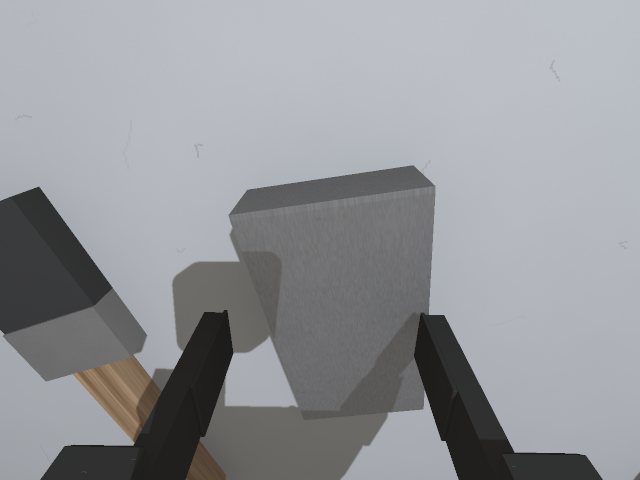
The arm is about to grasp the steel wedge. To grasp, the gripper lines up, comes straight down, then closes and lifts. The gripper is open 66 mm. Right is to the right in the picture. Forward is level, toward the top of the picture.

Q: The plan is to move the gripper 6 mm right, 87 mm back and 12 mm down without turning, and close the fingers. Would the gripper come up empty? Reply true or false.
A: true
